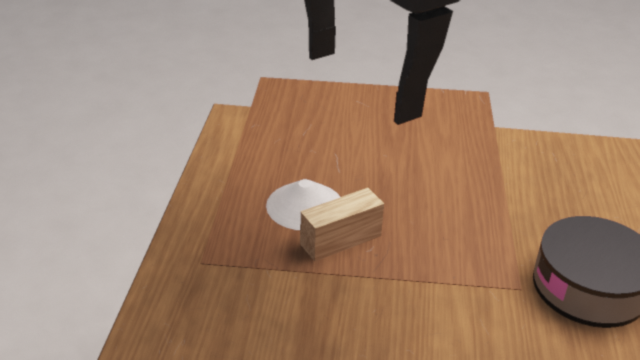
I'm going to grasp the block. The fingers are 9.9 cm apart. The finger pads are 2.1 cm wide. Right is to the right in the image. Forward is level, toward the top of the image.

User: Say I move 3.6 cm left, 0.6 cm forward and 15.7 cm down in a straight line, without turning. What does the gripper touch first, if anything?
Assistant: The cone
